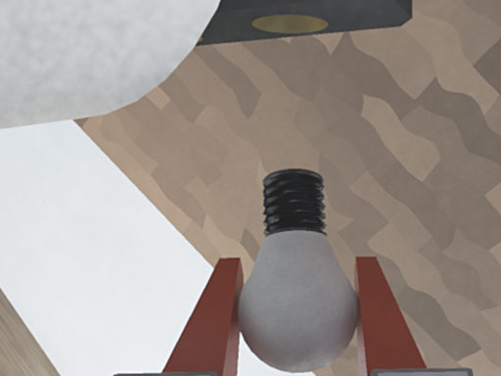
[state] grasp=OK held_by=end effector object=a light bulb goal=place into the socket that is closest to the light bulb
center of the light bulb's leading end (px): [293, 179]
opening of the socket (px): [290, 24]
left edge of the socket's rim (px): [252, 24]
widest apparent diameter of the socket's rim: 76 px
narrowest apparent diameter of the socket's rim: 18 px
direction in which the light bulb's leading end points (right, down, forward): [-0.05, -0.97, 0.24]
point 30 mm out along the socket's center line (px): [292, 172]
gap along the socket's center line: 31.6 mm
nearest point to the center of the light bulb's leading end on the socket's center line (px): [292, 180]
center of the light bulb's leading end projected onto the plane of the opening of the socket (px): [290, 29]

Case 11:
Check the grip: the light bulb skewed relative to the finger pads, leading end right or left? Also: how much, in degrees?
left, 2°

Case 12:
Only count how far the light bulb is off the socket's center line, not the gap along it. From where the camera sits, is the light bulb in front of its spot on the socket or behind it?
behind

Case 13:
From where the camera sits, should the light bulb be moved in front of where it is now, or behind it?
in front

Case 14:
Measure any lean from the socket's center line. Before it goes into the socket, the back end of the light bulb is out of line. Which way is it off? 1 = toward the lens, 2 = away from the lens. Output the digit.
1

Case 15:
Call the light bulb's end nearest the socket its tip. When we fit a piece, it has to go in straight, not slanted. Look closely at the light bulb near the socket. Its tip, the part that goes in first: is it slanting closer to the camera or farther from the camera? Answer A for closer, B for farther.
B

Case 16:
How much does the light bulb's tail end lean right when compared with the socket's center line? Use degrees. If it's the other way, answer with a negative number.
1
